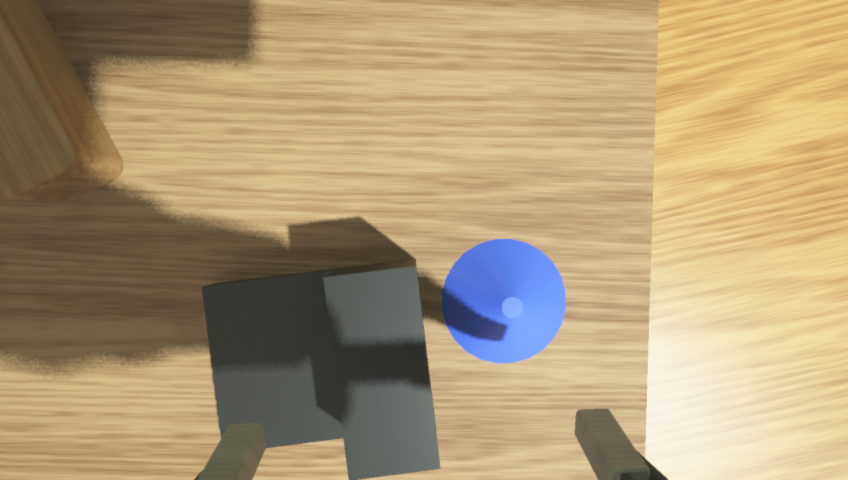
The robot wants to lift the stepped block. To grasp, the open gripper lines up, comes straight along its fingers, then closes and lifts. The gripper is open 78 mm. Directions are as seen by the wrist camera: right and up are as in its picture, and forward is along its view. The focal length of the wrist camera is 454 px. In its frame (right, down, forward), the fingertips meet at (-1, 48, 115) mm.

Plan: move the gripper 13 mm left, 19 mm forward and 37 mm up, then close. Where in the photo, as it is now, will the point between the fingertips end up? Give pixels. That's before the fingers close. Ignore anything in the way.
(376, 274)

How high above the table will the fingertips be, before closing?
27 mm

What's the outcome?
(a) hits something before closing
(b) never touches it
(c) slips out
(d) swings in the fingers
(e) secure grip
e

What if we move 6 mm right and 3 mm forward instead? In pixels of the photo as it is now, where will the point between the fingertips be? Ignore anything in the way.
(444, 424)

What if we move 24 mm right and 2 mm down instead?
(515, 437)
